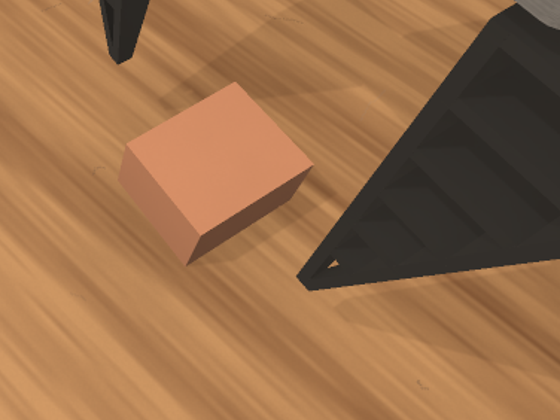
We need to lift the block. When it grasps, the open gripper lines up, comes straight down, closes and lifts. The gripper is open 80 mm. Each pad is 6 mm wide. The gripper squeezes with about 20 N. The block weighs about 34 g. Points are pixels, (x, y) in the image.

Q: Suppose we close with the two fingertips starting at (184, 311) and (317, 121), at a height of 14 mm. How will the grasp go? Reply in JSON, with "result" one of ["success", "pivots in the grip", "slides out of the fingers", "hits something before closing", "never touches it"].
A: {"result": "slides out of the fingers"}
